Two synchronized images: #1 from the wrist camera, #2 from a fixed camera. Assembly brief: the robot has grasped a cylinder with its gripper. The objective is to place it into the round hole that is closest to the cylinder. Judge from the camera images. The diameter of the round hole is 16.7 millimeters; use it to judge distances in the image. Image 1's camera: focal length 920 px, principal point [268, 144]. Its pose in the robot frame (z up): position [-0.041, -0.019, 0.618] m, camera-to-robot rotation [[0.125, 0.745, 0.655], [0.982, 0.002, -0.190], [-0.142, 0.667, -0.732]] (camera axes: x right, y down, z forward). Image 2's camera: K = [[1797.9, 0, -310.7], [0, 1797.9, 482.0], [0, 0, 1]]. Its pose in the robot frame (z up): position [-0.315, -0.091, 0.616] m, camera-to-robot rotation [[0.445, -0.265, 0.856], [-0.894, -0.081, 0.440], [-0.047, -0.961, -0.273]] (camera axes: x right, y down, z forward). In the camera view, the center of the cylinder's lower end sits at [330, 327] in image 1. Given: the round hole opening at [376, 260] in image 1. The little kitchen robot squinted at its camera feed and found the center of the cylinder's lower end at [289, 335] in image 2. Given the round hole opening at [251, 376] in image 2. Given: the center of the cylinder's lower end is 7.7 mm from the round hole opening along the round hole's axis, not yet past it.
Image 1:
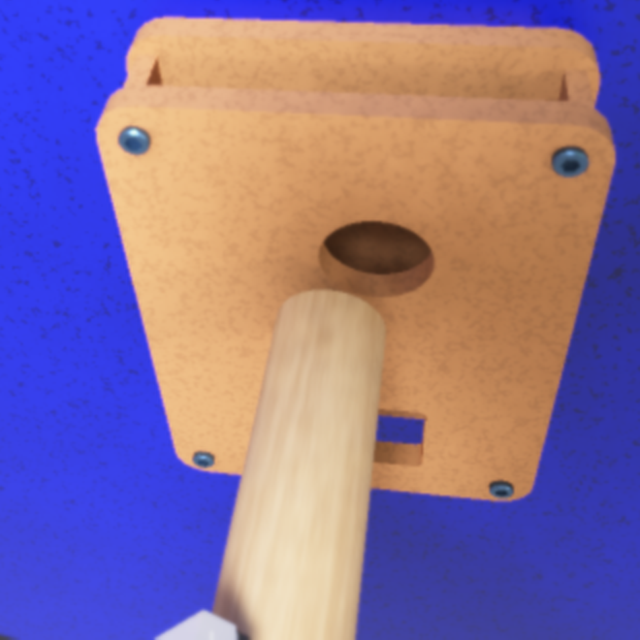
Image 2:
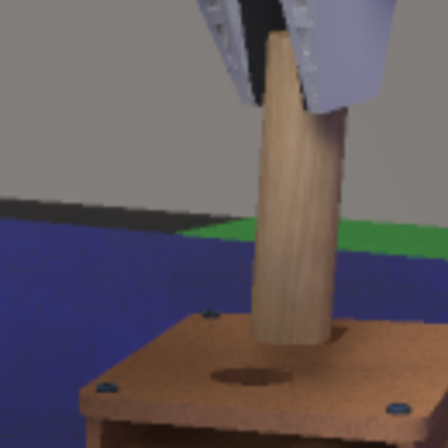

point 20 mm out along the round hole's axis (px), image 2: [255, 280]
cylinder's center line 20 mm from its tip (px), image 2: [296, 239]
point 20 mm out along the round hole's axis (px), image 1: [367, 379]
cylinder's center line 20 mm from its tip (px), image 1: [310, 450]
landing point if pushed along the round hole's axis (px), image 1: [335, 285]
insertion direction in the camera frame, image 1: [0.14, -0.67, 0.73]
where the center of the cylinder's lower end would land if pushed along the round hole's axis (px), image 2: [287, 372]
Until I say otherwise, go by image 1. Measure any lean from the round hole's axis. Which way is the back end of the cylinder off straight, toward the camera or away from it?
Toward the camera, by 2°.
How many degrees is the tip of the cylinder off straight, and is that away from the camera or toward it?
2°, away from the camera
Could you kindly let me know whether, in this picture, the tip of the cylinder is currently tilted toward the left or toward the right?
The tip is tilted toward the right.
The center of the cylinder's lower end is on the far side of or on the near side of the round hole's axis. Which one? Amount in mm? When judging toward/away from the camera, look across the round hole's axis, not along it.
far side, 6.5 mm
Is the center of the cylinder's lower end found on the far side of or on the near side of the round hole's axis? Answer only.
far side
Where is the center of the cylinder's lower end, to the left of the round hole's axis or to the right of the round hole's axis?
left
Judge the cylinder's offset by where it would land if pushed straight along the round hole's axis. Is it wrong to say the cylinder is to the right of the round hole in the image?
Yes
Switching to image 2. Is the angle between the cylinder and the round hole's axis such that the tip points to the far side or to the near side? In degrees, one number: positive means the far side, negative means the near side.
3
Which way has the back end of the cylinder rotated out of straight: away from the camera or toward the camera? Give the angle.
Toward the camera, 3°
